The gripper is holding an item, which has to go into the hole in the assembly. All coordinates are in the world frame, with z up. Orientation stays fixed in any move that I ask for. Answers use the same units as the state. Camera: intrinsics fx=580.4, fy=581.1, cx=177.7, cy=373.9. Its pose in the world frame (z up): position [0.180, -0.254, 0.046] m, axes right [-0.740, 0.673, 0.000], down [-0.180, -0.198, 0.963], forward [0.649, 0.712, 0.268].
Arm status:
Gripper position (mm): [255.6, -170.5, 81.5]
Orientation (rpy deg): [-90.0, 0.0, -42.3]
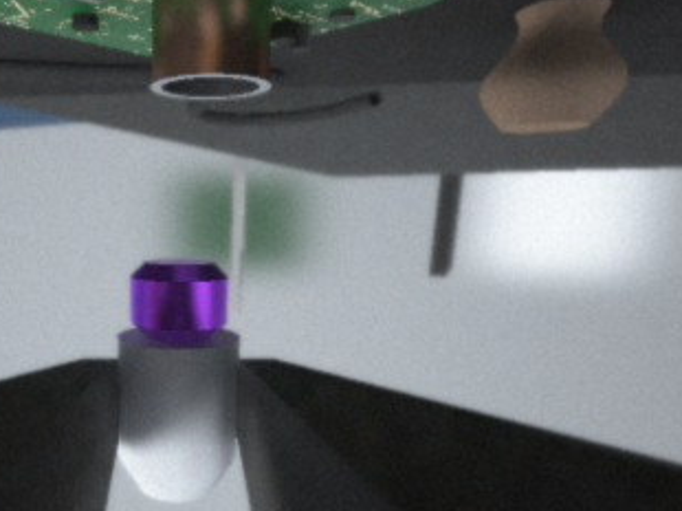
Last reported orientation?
[-90.0, 0.0, -42.3]

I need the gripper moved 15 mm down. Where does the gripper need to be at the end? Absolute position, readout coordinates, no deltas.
[255.6, -170.5, 66.5]
